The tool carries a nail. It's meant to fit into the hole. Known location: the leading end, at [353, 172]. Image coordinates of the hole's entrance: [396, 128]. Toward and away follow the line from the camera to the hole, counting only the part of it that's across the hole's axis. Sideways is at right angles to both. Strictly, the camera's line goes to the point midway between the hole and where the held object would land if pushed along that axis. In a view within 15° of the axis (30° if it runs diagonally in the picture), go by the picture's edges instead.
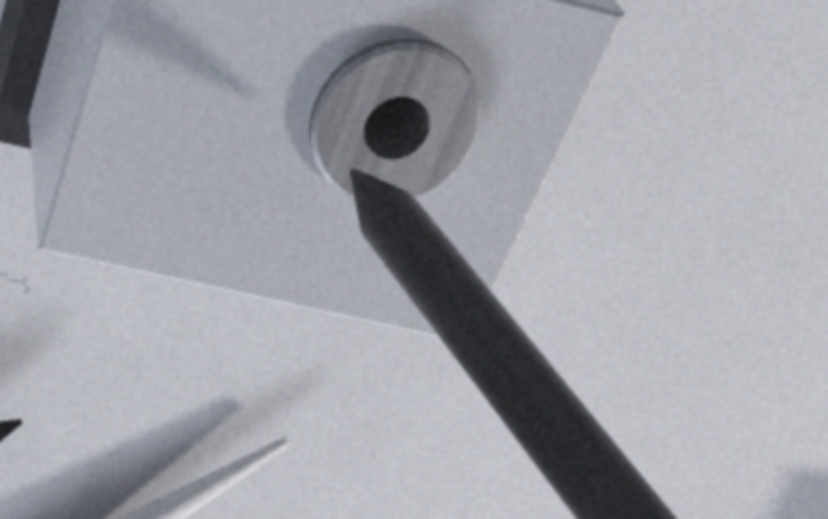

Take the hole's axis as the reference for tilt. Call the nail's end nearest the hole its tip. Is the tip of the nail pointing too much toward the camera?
Yes
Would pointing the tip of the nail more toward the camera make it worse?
Yes
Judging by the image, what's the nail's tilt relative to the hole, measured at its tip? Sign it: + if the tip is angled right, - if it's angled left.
-9°
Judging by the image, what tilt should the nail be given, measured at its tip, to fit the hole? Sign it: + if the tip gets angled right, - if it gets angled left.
9°
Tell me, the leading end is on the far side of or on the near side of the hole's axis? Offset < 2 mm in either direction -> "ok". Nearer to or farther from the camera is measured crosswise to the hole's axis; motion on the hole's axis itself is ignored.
ok
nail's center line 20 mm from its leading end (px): [463, 311]
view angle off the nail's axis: 38 degrees
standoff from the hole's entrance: 2.8 mm
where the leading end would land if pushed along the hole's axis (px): [347, 156]
